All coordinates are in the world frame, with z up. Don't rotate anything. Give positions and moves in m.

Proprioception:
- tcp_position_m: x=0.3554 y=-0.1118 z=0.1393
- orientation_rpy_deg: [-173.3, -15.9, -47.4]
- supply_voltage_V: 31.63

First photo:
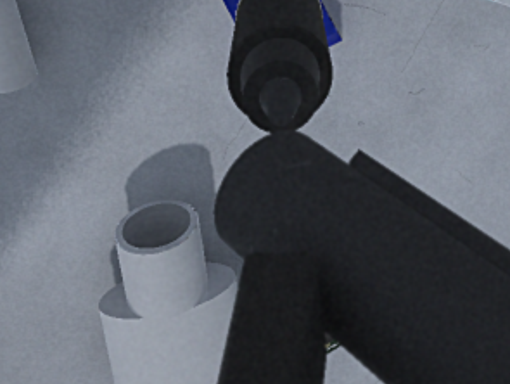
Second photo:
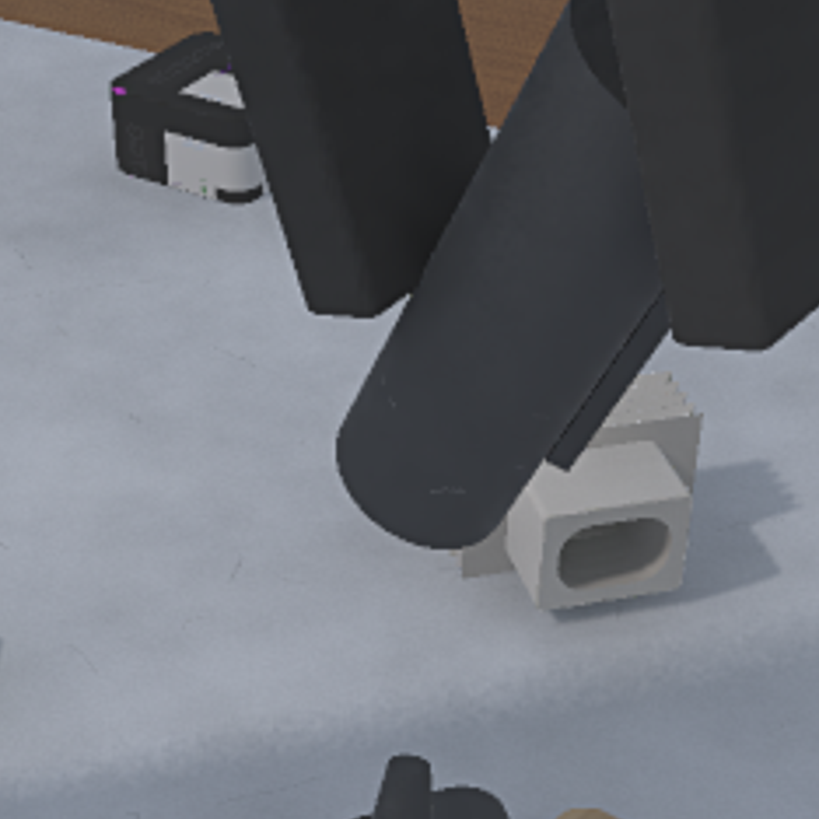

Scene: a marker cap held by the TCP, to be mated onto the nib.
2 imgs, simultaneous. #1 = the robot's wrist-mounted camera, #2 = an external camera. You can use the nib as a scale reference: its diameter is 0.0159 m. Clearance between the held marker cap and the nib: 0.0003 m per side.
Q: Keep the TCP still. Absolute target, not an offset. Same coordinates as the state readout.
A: x=0.3554 y=-0.1118 z=0.1393
